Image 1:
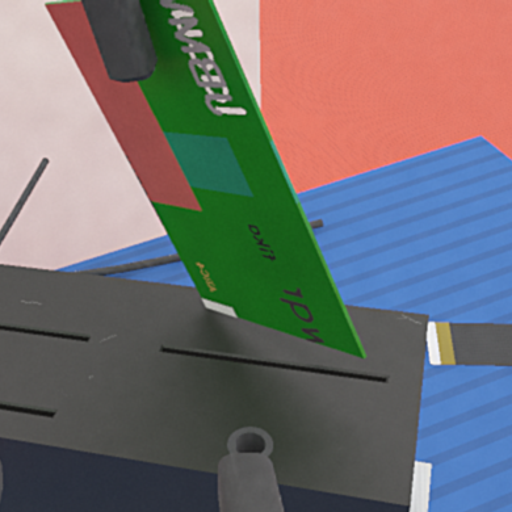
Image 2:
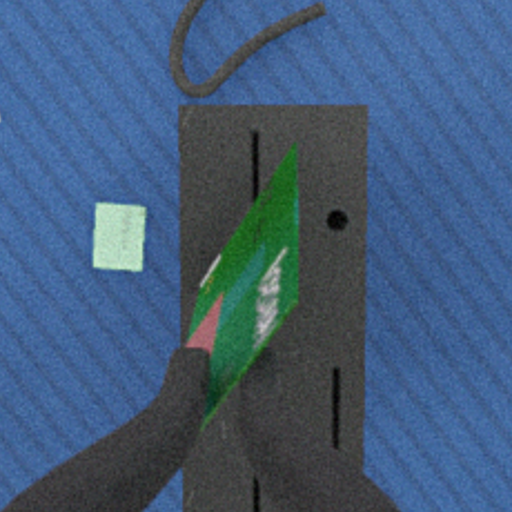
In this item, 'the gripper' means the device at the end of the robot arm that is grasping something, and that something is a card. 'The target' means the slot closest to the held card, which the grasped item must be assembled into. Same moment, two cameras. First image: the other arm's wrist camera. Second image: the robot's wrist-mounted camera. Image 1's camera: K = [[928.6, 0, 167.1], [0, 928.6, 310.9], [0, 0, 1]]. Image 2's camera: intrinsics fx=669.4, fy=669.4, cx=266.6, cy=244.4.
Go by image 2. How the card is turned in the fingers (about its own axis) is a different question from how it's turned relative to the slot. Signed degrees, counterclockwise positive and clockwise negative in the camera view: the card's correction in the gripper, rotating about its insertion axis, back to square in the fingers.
32°
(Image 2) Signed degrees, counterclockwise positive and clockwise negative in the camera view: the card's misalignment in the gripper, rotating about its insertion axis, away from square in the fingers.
-32°
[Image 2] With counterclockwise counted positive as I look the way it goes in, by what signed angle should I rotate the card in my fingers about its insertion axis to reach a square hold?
32°
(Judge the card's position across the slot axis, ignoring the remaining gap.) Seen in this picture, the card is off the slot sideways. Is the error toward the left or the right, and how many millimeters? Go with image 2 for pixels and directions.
Toward the left, 2.4 mm
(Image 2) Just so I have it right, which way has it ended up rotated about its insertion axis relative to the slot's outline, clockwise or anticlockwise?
Clockwise
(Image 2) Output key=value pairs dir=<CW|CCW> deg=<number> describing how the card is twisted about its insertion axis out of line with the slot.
dir=CW deg=32
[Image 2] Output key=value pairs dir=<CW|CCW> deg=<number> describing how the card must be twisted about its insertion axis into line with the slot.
dir=CCW deg=32
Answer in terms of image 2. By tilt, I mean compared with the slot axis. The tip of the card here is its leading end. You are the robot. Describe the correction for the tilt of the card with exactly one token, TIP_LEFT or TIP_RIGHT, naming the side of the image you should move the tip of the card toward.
TIP_LEFT
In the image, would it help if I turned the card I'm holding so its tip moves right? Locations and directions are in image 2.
No
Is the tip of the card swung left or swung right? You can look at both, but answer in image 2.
It's swung right.
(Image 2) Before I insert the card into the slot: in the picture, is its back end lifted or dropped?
Dropped
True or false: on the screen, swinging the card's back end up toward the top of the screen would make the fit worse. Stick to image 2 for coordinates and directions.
False
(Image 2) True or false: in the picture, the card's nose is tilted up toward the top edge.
True
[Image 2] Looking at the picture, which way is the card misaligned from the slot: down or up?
Up
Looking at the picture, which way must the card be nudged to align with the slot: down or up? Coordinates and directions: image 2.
Down
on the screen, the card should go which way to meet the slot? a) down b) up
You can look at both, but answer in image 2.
a
